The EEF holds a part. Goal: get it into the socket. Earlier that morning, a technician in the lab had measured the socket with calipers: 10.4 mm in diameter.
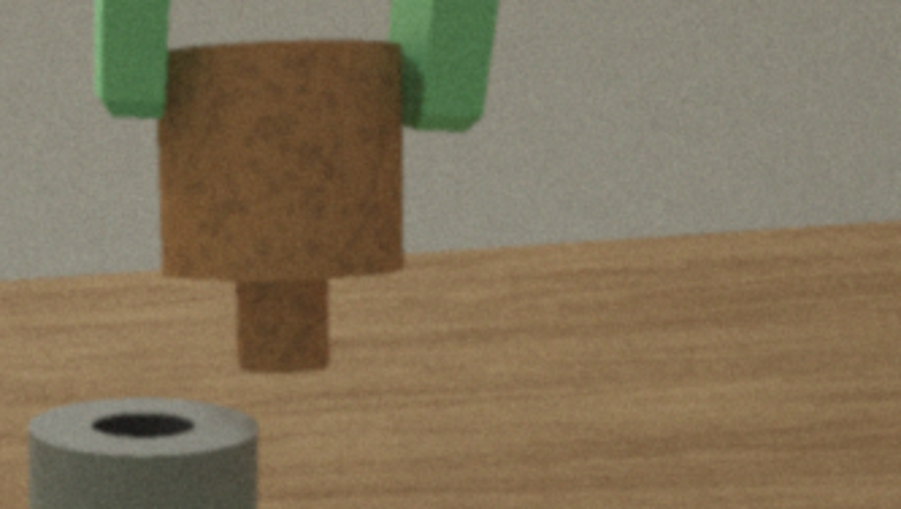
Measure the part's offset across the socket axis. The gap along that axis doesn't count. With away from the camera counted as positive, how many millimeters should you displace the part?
-9.8 mm

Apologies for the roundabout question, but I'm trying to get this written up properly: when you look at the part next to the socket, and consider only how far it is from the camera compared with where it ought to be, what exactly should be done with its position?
Move it closer to the camera

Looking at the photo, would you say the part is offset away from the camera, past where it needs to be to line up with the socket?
Yes

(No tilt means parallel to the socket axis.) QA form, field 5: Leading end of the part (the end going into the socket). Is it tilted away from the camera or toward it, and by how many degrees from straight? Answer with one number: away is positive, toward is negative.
-4°

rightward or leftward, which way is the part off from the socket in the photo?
rightward

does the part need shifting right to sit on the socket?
no

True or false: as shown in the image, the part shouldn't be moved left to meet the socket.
False

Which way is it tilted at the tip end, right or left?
right

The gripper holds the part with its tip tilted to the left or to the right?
The tip is tilted to the right.
